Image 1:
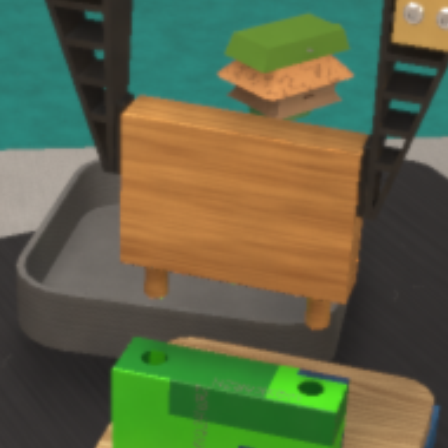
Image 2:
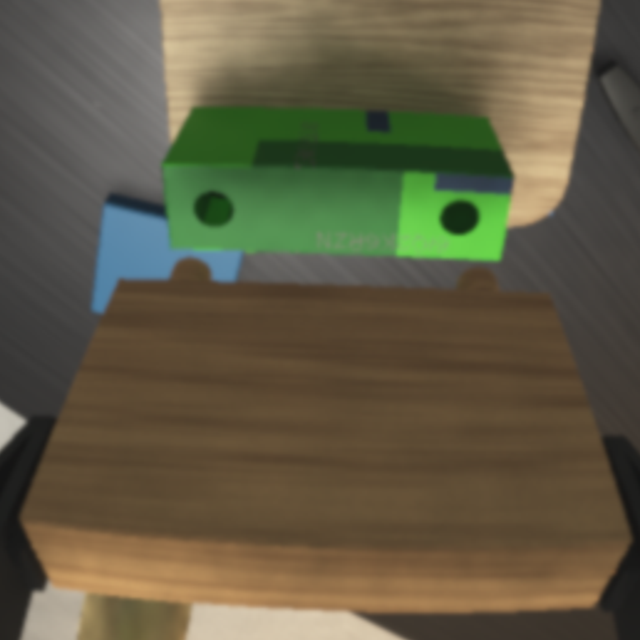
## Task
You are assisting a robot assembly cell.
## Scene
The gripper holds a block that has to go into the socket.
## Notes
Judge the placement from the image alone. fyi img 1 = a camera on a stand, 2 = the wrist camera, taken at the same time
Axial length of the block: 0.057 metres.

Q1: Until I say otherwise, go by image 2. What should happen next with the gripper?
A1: It's lined up and straight, so push it straight in.
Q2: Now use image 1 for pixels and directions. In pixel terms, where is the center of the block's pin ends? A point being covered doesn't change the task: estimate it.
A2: x=236, y=309
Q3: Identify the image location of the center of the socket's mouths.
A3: x=232, y=373
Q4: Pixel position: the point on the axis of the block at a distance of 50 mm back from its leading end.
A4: x=245, y=147
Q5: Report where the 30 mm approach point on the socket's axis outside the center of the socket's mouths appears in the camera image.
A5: x=237, y=283
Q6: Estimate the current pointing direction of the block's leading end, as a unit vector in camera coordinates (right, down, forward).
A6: [-0.09, 0.85, 0.51]
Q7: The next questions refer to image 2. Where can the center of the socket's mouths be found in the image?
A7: x=336, y=212
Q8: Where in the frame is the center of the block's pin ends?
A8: x=334, y=276
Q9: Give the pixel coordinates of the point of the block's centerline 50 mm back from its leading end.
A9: x=325, y=529
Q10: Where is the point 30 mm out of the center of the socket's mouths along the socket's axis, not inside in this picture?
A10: x=333, y=307
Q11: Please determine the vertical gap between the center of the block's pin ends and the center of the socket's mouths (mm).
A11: 21.6 mm
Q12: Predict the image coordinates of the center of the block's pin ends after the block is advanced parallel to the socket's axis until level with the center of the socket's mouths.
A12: x=336, y=212
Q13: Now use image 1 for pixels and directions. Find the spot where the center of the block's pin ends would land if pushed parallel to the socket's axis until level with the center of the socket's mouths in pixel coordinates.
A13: x=232, y=373
